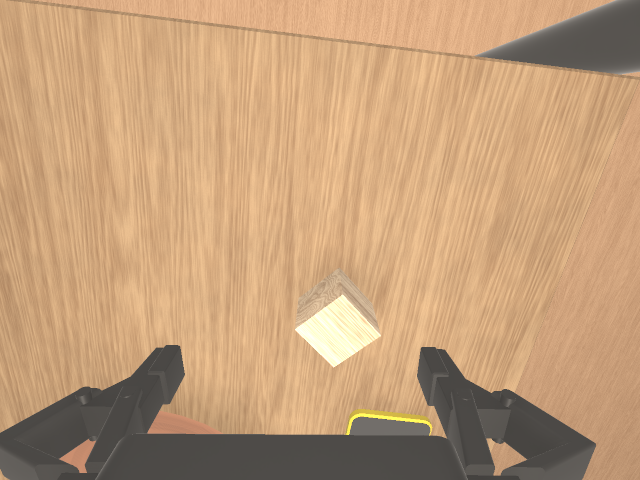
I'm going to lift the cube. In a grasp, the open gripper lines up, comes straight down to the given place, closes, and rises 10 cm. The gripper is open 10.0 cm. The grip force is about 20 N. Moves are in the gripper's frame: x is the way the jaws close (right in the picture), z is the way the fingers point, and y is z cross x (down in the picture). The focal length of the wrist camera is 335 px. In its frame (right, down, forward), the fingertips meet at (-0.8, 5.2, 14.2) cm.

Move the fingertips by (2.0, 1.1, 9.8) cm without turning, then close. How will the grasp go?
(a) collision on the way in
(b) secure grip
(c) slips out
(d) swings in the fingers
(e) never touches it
c

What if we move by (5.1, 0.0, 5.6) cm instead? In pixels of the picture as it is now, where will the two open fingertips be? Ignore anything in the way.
(308, 295) and (480, 296)

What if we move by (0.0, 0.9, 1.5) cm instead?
(197, 353) and (407, 354)
